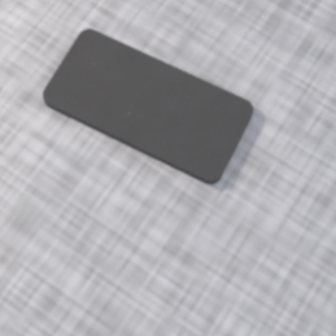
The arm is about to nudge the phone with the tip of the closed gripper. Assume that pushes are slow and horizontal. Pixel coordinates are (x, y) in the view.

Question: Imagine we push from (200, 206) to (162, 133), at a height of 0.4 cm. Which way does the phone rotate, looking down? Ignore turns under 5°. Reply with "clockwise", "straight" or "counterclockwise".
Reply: counterclockwise
